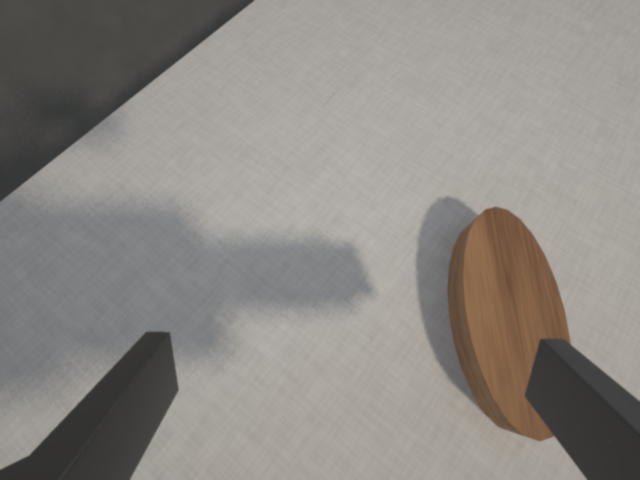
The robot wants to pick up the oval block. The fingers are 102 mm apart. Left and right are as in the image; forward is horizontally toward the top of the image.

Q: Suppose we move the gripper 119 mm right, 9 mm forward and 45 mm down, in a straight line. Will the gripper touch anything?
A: Yes
